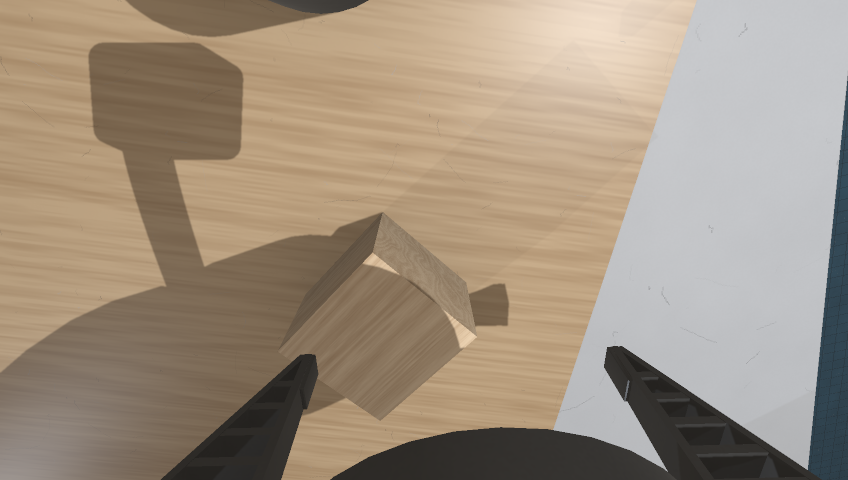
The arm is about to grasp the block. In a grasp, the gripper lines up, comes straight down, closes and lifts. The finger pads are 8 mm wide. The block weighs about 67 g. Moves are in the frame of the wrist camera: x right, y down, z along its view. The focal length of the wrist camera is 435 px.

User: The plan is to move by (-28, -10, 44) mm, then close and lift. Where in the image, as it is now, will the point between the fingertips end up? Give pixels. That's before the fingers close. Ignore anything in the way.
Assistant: (383, 306)

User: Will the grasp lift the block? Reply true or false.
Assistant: true

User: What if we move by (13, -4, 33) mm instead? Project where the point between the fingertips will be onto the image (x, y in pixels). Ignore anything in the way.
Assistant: (485, 327)

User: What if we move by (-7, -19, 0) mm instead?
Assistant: (439, 299)

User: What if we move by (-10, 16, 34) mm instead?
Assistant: (426, 376)

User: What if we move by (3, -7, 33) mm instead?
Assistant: (460, 319)
